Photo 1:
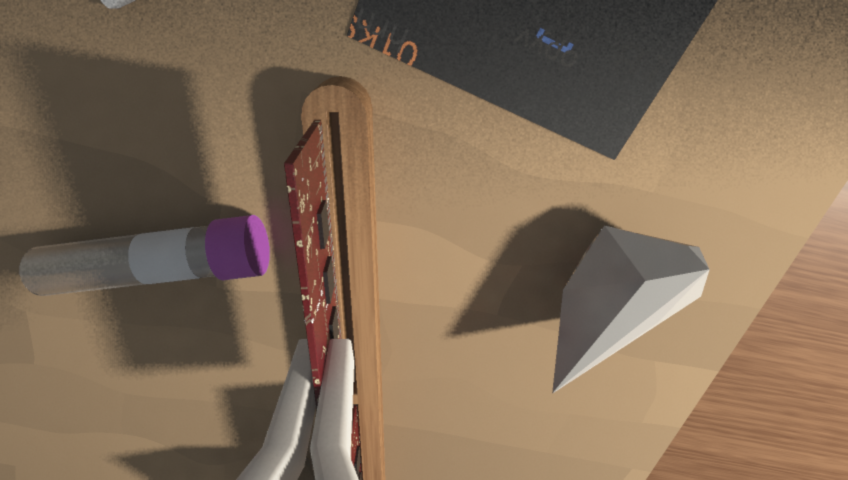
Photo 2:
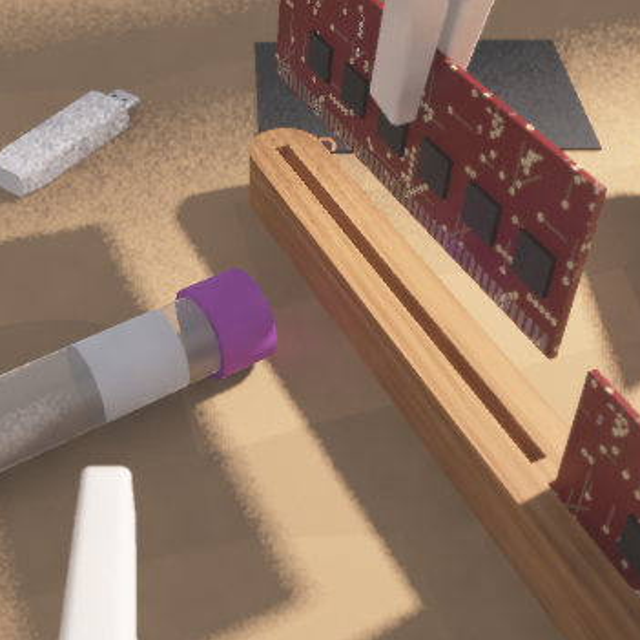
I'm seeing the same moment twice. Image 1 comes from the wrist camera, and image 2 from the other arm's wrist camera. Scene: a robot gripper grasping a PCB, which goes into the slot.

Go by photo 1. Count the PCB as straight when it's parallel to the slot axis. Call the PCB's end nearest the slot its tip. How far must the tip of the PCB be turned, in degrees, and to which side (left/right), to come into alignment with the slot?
2 degrees, right
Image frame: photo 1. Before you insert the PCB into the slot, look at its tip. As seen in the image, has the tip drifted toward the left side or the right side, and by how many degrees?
The left side, 2 degrees
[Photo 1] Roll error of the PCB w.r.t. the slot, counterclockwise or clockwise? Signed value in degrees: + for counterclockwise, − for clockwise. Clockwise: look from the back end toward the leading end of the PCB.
1
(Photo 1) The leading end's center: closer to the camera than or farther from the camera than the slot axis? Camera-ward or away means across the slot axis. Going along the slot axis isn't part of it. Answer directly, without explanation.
closer
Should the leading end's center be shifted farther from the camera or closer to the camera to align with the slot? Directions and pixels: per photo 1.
farther
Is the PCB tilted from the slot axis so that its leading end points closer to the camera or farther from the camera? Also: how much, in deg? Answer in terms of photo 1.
farther, 2°
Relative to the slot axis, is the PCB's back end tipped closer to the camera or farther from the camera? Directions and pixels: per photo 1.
closer
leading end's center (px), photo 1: (335, 301)
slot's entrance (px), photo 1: (344, 275)
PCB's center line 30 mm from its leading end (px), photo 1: (319, 379)
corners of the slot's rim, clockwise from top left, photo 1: (326, 116), (338, 117), (356, 392), (348, 392)
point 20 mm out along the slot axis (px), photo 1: (333, 313)
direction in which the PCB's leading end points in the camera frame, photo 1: [-0.05, -0.44, 0.90]
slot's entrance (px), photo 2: (389, 277)
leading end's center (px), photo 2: (392, 191)
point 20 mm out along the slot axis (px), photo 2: (398, 198)
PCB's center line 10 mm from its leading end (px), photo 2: (399, 147)
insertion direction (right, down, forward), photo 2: [0.00, 0.76, 0.65]
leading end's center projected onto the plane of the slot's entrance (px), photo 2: (384, 267)
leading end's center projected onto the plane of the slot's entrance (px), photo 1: (345, 266)
